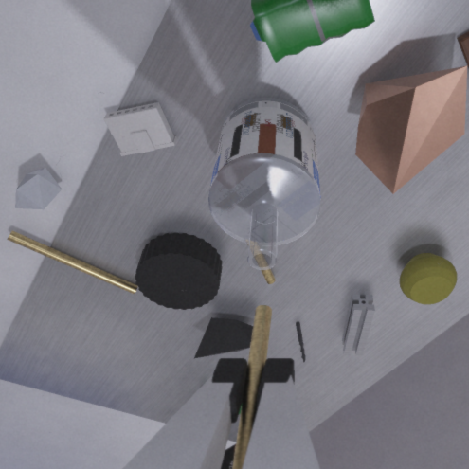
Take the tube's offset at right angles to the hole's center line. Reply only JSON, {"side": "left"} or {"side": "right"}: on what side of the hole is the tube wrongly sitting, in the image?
{"side": "right"}

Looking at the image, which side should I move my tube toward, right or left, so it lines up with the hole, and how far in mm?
Left, 1.7 mm

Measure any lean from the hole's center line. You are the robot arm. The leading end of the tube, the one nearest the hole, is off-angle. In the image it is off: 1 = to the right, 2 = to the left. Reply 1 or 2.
1

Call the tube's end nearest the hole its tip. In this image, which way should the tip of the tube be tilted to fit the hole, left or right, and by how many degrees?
Left, 4 degrees

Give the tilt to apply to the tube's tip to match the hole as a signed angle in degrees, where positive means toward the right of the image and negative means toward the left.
-4°

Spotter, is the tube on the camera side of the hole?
No
